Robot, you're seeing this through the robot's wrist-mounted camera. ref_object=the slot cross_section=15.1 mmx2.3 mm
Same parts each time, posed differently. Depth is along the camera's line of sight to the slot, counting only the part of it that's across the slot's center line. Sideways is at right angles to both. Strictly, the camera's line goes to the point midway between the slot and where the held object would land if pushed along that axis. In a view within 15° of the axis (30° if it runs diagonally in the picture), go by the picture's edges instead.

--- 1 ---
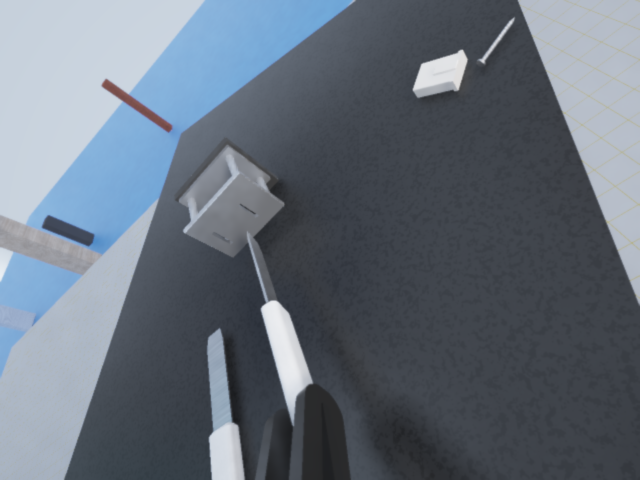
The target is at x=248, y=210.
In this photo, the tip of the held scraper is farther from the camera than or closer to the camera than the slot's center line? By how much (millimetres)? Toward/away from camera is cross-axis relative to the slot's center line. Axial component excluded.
Farther, 4.3 mm

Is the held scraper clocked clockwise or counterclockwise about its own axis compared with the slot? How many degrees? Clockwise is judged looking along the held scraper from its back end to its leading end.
Clockwise, 17°

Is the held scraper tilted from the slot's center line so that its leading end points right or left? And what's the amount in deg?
Right, 2°

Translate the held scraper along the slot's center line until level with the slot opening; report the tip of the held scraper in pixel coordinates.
x=245, y=218

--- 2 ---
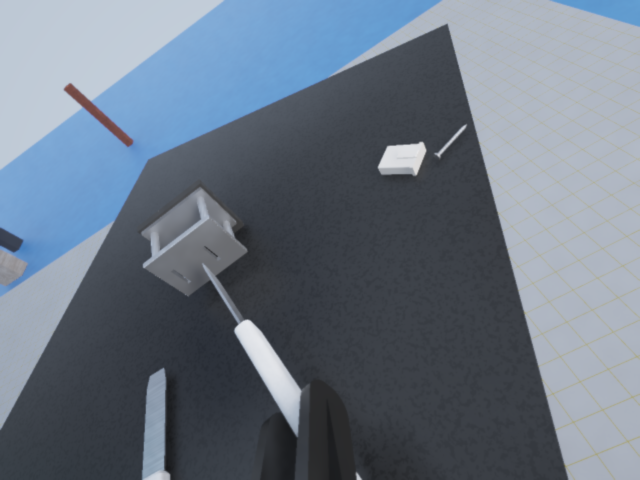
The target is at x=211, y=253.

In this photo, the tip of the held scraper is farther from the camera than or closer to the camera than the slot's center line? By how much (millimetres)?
Closer, 6.0 mm

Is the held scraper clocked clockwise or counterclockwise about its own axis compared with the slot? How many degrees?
Clockwise, 8°

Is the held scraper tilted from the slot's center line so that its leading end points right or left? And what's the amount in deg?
Left, 11°

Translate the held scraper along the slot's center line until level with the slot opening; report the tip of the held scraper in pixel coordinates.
x=202, y=247

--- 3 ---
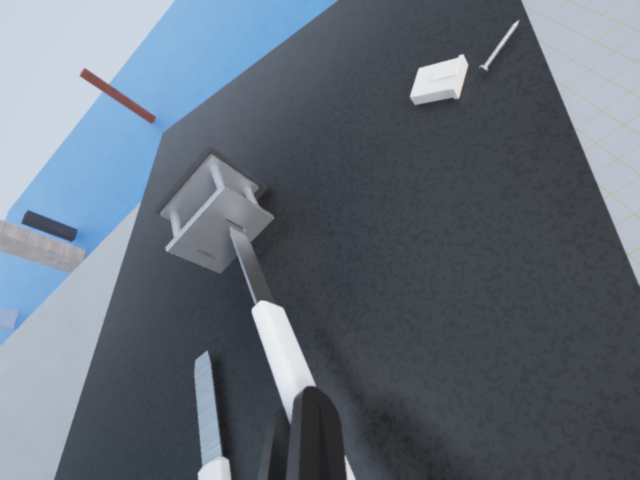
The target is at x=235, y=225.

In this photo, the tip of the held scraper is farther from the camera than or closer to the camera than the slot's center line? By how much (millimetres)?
0.0 mm

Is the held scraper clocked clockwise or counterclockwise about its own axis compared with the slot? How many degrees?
0°

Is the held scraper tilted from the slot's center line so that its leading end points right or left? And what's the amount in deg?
0°

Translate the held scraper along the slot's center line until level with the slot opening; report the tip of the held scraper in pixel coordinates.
x=235, y=225

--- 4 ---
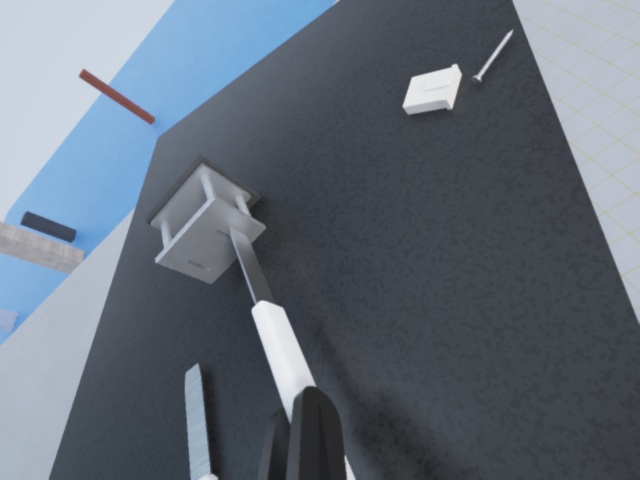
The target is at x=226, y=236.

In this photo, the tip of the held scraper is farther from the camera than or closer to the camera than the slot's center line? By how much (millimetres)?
Closer, 1.8 mm

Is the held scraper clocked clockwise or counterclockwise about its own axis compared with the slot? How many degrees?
0°

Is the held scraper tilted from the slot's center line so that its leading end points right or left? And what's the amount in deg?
0°

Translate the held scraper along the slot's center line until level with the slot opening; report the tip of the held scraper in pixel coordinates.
x=237, y=230

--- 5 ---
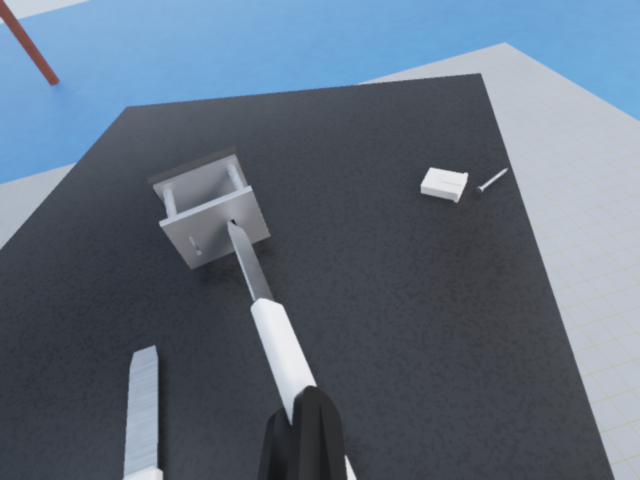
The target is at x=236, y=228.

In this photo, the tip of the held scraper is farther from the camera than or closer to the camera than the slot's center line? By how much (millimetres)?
Closer, 4.8 mm

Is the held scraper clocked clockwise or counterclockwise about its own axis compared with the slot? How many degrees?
Counterclockwise, 30°

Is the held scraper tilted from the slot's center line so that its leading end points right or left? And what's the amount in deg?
0°

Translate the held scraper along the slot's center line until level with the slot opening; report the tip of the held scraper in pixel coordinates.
x=234, y=222

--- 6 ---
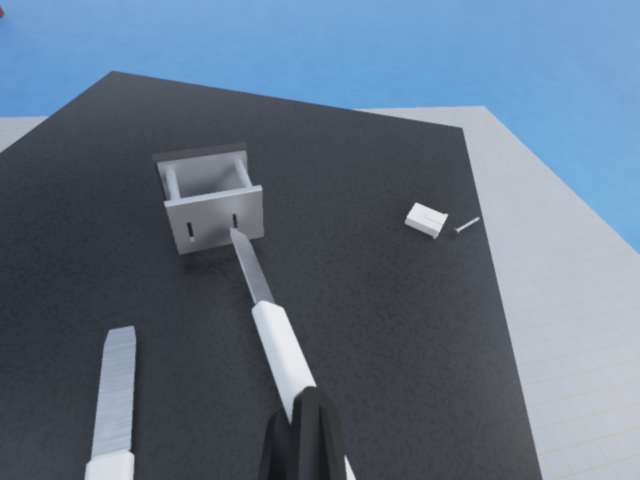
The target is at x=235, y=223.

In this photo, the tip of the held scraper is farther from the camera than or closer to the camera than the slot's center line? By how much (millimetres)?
Farther, 0.1 mm

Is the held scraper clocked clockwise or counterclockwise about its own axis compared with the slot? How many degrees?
Counterclockwise, 44°

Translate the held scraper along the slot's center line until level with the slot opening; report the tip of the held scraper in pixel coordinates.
x=235, y=223

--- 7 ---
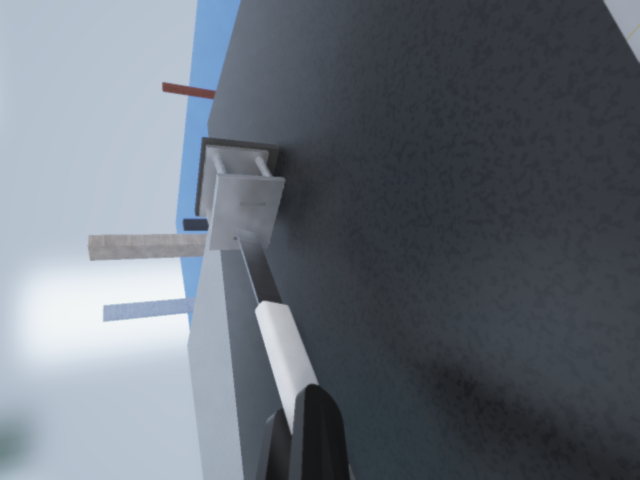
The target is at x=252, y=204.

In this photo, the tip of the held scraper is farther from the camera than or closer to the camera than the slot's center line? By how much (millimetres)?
Farther, 8.8 mm

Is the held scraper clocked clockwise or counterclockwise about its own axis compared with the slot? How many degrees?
Clockwise, 19°

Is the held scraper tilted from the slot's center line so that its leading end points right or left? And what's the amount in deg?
Right, 2°

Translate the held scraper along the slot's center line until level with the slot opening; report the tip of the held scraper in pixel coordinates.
x=242, y=221

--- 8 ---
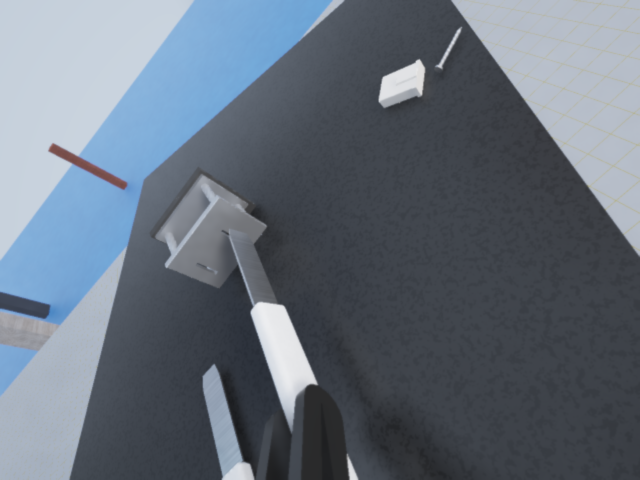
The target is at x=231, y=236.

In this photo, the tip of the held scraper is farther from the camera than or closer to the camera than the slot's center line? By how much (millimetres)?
Closer, 7.8 mm

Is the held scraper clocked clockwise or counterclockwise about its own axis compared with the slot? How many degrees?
Counterclockwise, 13°

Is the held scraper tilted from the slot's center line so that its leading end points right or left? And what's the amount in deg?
Right, 9°

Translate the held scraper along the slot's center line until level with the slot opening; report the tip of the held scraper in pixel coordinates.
x=231, y=222
